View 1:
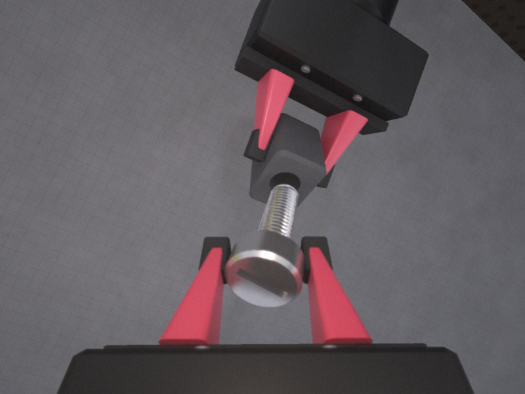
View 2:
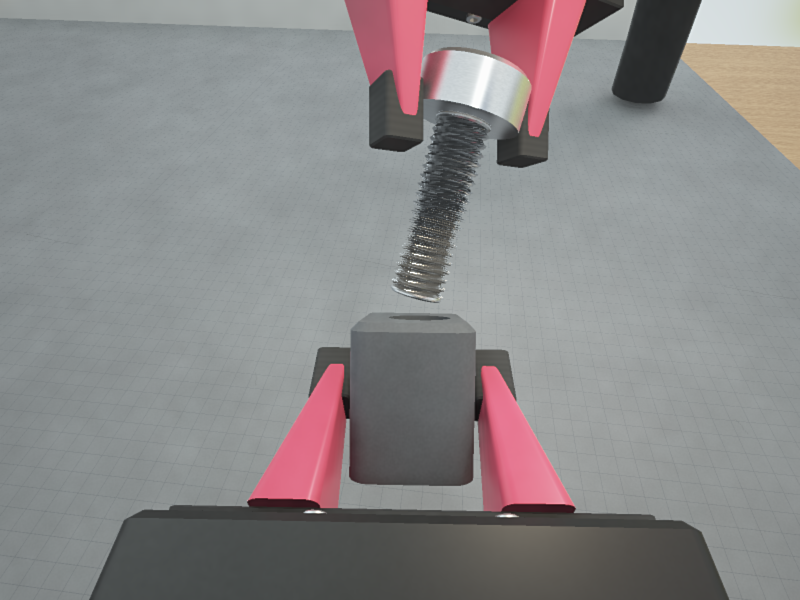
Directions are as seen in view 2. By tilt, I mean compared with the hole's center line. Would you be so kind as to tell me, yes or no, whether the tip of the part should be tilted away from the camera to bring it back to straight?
No
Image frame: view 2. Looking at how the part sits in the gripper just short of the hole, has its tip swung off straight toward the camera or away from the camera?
Its tip has swung 6.6° away from the camera.
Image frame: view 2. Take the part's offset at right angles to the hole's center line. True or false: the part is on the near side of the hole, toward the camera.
False
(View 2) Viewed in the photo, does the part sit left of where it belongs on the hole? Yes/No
Yes
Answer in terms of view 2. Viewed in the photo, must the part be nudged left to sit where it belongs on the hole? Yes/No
No
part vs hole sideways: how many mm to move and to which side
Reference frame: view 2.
1.2 mm, right
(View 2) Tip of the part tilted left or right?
Left
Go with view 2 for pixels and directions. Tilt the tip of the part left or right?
Right
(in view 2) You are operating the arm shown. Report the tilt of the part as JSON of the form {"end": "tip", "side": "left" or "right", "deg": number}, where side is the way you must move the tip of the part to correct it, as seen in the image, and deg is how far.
{"end": "tip", "side": "right", "deg": 14.6}
